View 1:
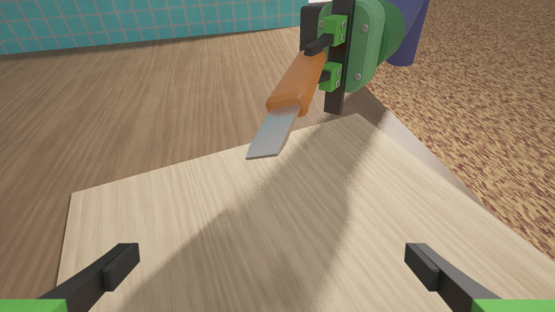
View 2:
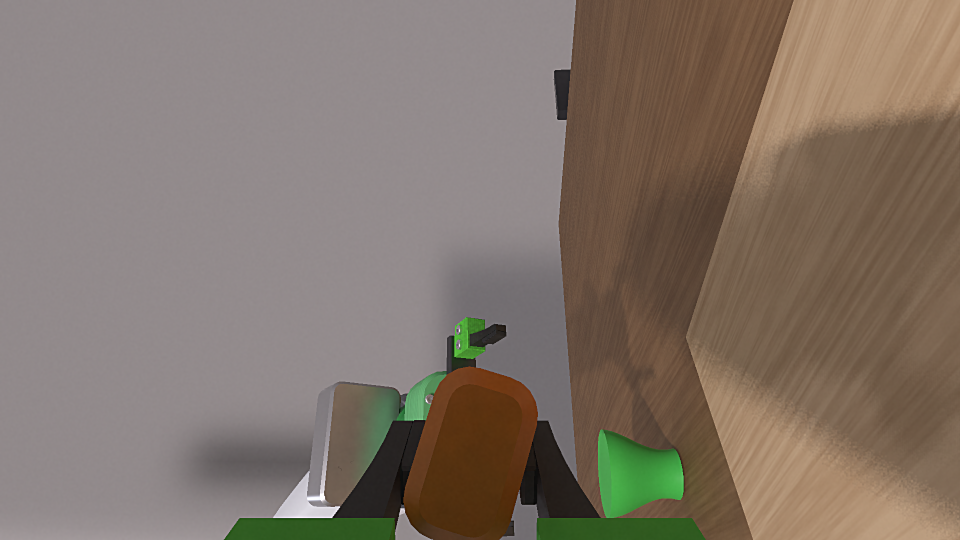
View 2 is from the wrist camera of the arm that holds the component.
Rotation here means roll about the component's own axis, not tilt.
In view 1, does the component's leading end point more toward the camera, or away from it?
Toward

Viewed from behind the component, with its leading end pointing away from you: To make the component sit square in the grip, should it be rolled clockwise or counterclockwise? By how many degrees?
Counterclockwise, 16.8°
